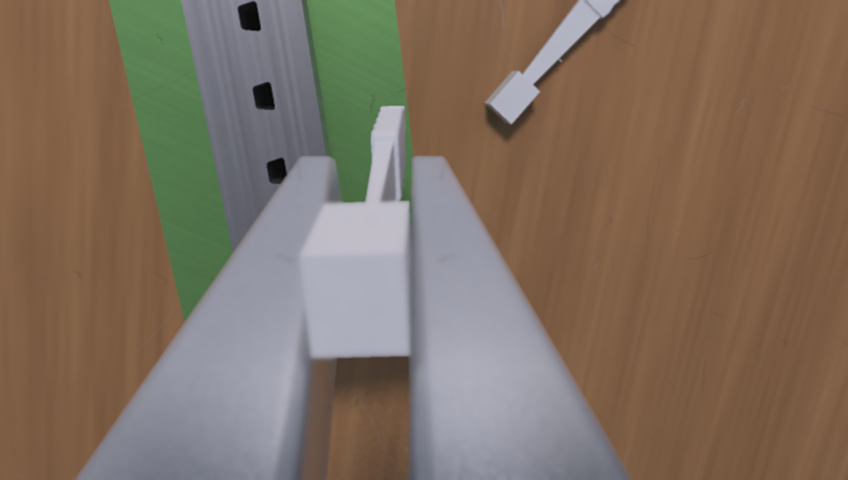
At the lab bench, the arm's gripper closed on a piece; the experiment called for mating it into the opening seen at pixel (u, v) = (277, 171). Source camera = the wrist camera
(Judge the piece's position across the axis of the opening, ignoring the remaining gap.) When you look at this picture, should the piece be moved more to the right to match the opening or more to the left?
left
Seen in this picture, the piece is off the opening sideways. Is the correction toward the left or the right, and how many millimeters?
Toward the left, 22.0 mm
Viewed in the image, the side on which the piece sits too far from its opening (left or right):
Right
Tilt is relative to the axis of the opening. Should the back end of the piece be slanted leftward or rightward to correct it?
It should be slanted rightward.
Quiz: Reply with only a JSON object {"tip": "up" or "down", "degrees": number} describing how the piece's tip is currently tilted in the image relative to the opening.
{"tip": "up", "degrees": 7}
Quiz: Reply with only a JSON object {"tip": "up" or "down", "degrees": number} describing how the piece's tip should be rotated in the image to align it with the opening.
{"tip": "down", "degrees": 7}
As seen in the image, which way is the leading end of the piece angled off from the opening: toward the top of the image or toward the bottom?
top
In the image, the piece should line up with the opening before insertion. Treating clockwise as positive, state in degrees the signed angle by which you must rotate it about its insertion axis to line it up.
-5°
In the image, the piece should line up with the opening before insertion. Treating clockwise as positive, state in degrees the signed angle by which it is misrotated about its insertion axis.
+5°
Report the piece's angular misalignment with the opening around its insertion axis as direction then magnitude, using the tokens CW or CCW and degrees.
CW 5
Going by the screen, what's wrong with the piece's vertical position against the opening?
It's high
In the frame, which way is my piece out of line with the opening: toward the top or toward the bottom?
top
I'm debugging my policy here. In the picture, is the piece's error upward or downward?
Upward
